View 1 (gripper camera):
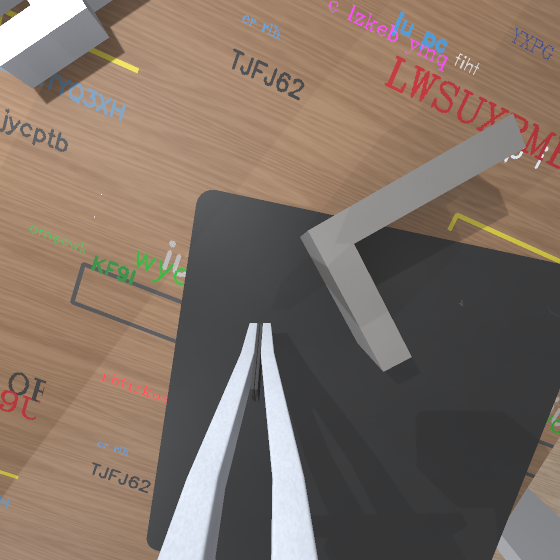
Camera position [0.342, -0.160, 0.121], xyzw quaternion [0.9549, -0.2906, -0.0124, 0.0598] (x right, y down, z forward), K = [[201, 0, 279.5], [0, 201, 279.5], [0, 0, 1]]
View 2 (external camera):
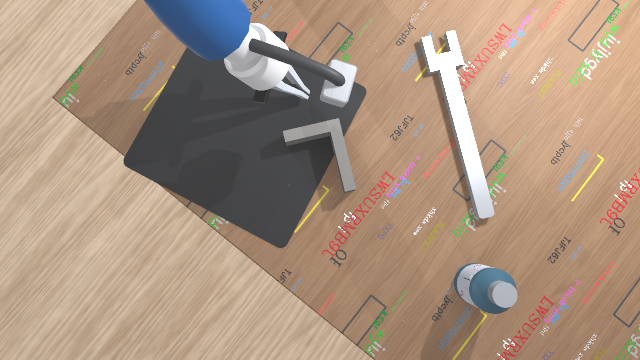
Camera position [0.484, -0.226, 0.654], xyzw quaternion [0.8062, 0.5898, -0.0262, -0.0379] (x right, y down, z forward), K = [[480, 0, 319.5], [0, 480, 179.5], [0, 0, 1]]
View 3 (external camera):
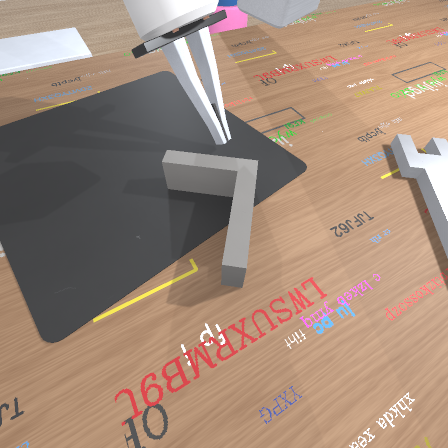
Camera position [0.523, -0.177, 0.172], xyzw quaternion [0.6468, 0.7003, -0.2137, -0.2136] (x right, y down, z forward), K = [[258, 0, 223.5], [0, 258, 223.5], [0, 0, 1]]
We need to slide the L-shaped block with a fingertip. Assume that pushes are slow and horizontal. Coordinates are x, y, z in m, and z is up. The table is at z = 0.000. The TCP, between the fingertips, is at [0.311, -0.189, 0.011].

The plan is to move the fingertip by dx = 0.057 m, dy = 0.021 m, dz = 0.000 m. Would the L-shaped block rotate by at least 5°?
Yes.

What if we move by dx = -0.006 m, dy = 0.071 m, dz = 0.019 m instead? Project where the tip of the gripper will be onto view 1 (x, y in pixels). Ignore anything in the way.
[154, 225]

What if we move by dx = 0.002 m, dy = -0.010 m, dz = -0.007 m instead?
[273, 337]

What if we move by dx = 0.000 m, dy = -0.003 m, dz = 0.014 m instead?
[261, 345]

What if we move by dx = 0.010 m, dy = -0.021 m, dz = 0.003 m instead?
[296, 352]
